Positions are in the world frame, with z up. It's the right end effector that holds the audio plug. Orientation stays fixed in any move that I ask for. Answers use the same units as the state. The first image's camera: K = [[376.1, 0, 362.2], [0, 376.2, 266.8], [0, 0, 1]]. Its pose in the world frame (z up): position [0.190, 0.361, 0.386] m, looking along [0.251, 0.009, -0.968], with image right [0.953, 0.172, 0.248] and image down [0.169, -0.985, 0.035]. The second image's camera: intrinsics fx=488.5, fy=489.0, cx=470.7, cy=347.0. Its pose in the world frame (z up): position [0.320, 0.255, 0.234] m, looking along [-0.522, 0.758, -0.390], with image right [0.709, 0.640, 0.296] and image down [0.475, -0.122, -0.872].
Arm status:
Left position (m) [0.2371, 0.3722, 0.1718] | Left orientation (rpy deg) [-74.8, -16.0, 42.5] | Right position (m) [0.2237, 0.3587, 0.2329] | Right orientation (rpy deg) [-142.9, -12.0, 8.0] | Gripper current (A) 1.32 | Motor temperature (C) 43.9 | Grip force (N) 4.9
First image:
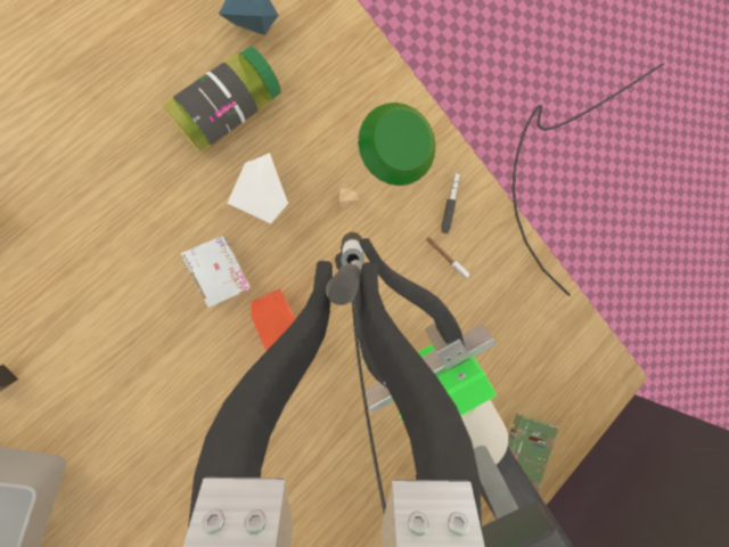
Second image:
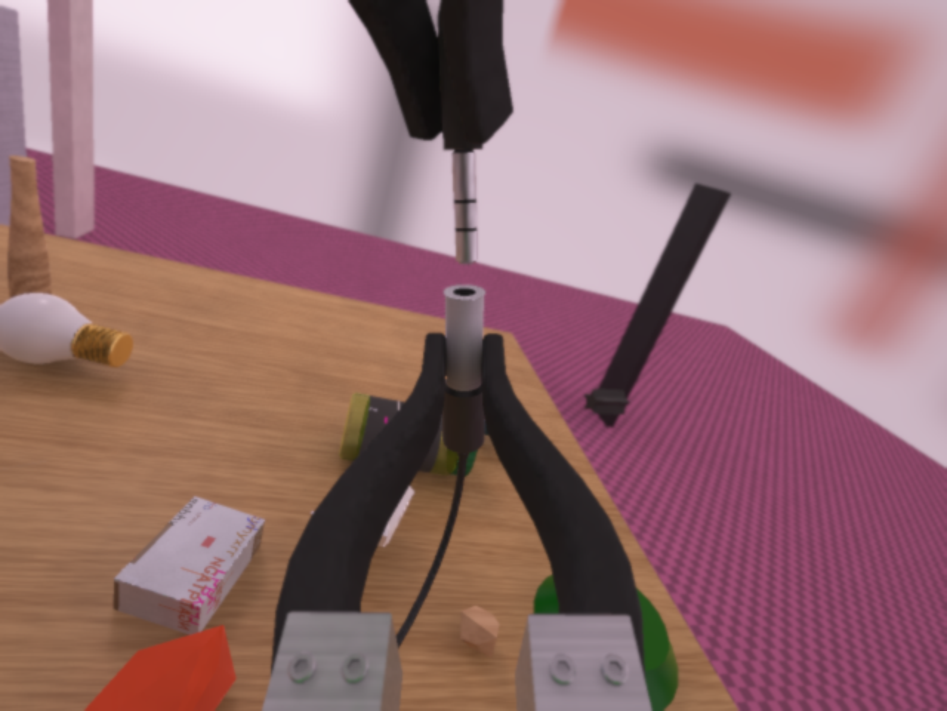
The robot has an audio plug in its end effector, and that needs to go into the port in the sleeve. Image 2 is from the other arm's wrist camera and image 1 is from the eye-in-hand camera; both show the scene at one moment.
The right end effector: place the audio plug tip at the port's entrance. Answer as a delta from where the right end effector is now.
[-0.0002, 0.0032, -0.0093]
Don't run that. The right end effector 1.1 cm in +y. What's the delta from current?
[0.0000, 0.0110, 0.0000]
